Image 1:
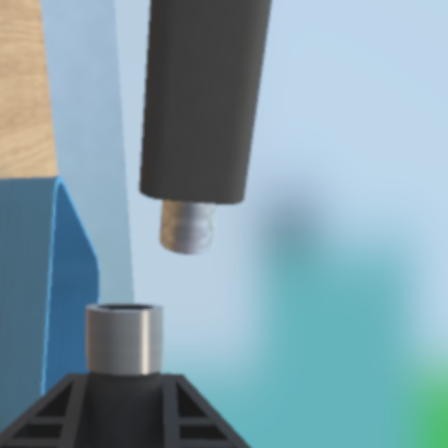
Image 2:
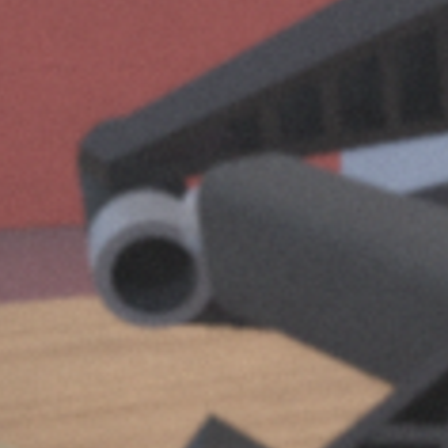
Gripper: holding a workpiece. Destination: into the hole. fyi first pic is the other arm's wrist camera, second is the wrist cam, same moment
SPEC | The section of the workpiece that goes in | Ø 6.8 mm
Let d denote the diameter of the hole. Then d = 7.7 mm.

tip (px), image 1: (185, 243)
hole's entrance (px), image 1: (124, 306)
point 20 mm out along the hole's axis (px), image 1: (124, 150)
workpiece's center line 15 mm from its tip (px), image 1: (197, 121)
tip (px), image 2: (215, 216)
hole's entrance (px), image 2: (154, 275)
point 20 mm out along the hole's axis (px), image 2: (174, 360)
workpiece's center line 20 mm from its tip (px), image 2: (337, 264)
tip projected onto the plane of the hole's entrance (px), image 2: (205, 186)
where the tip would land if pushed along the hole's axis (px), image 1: (184, 312)
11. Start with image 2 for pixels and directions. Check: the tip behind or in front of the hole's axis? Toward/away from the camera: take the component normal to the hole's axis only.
in front
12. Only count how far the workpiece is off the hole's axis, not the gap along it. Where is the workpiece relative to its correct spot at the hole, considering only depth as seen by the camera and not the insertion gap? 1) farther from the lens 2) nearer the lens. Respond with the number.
2
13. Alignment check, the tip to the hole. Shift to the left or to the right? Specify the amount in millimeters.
6.4 mm left
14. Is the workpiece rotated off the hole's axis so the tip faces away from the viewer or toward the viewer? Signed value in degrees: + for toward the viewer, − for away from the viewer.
-1
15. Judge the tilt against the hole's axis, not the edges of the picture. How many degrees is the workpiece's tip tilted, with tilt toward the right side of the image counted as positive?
-22°
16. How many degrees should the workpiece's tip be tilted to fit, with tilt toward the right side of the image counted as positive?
22°
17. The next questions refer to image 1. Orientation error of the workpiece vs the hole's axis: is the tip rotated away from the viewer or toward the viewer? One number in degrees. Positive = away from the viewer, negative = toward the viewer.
22
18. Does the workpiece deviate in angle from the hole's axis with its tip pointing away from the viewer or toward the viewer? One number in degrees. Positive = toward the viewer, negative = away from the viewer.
-22
